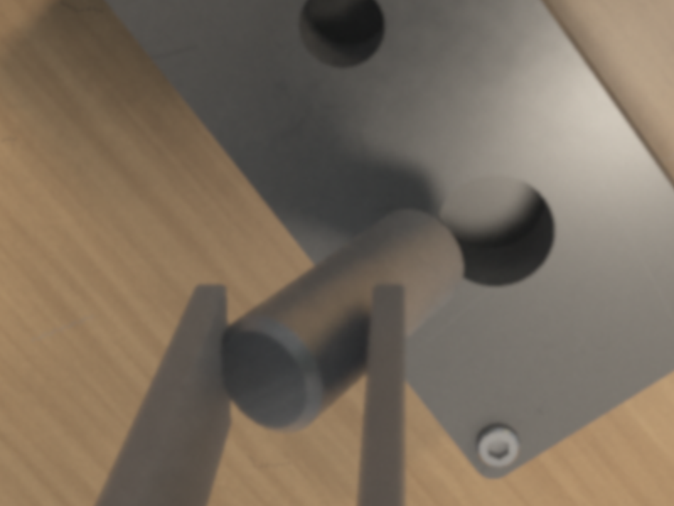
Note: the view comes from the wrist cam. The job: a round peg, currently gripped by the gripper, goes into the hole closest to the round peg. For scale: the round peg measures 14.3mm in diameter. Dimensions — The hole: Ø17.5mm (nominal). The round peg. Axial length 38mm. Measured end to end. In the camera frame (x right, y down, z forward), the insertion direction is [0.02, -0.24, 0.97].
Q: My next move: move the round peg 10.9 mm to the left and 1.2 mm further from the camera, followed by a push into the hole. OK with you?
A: Not yet. That move goes the wrong way. Tilt the round peg's tail end 27° to the right, pivoting on its tip. Move the round peg 10.9 mm to the right and 1.2 mm further from the camera. Then push it straight in.
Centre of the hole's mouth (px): (495, 231)
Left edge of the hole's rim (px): (436, 235)
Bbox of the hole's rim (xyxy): [436, 175, 555, 286]
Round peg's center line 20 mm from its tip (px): (345, 314)
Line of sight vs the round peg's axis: 36°
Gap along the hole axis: 10.0 mm
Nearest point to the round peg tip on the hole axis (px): (499, 258)
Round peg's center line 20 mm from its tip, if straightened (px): (419, 318)
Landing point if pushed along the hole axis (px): (421, 228)
